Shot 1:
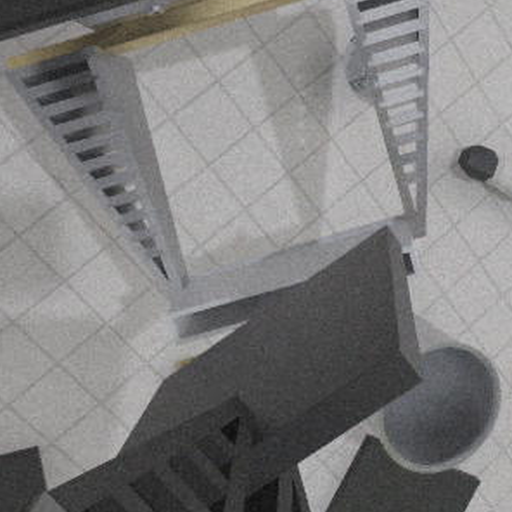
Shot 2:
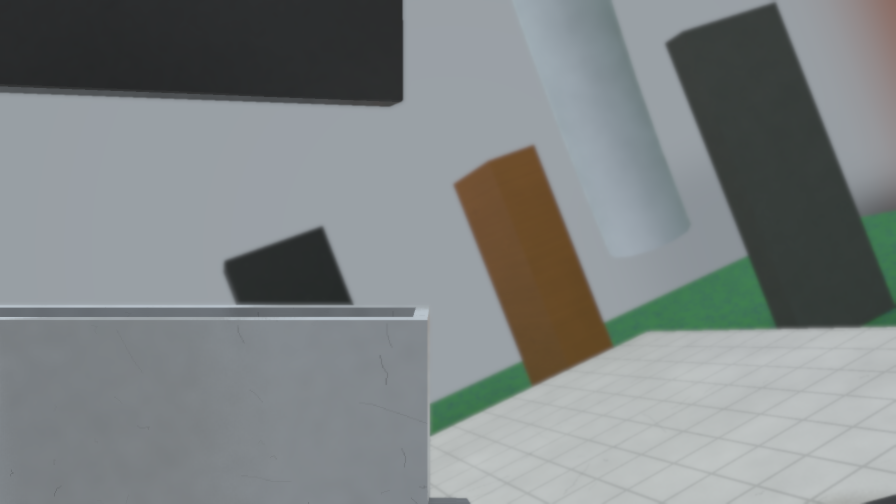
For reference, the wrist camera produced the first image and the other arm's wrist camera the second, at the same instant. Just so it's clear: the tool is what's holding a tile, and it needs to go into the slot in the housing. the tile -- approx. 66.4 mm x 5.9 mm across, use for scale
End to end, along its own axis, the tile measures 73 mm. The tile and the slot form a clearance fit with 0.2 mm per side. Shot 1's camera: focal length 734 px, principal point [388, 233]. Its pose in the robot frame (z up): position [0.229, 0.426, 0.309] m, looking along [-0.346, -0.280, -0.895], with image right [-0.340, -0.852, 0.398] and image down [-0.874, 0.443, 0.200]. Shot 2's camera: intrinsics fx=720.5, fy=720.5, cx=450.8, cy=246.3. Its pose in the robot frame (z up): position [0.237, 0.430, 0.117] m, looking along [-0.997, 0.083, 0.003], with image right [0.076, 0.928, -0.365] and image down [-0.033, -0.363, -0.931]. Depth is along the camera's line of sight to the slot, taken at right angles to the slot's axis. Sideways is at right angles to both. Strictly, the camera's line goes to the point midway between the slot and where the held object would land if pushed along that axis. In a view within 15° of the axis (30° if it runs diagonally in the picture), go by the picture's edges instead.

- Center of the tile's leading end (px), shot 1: [280, 313]
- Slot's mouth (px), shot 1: [293, 296]
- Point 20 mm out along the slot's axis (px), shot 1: [285, 322]
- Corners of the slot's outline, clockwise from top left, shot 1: [172, 318], [408, 251], [415, 273], [180, 339]
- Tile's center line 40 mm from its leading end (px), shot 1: [255, 387]
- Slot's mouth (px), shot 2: [112, 312]
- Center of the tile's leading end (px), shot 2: [83, 92]
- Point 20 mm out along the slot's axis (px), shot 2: [105, 129]
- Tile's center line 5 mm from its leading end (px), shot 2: [81, 43]
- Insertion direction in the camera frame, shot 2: [0.00, 1.00, 0.08]
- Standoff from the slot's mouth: 0.0234 m
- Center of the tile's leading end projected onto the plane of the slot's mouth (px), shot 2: [92, 318]
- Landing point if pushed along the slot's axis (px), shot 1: [290, 282]
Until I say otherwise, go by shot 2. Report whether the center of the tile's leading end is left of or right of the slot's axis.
Left
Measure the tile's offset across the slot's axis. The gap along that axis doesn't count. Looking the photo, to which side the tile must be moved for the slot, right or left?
Right
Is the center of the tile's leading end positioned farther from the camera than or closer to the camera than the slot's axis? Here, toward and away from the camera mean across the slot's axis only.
Closer
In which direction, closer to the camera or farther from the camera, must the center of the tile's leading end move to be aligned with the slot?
Farther
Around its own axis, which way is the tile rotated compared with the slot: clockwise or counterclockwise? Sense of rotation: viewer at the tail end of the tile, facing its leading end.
Counterclockwise
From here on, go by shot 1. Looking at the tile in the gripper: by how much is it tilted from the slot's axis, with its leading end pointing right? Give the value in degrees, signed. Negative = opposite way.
0.1
